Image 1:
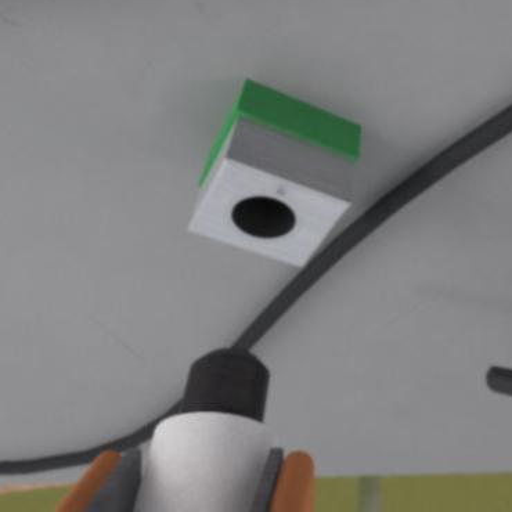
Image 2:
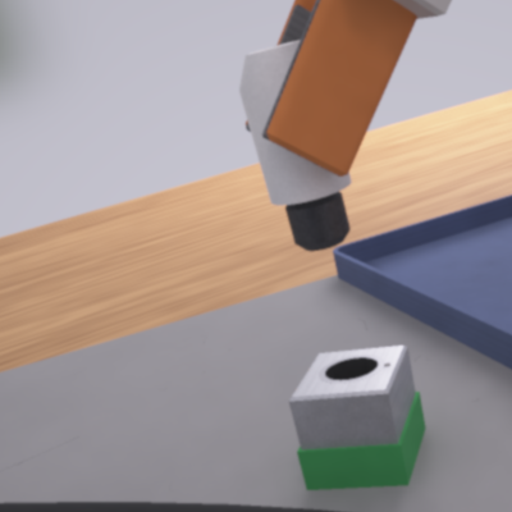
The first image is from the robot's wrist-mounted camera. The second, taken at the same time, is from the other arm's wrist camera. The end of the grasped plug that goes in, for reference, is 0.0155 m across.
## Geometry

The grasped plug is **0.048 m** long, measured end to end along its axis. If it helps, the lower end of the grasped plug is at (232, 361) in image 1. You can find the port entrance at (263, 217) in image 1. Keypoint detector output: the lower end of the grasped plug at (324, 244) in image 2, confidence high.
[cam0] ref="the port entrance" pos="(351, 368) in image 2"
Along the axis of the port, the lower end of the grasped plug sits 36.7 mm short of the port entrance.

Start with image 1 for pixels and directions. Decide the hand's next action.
Tilt the grasped plug's back end 2 degrees closer to the camera, pivoting on its leading end. Then guide it straight in.
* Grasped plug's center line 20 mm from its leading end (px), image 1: (209, 475)
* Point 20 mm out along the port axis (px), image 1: (248, 288)
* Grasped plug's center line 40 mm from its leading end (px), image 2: (283, 84)
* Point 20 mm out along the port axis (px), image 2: (337, 303)
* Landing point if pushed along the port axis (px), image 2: (351, 368)
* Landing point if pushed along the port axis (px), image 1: (263, 218)
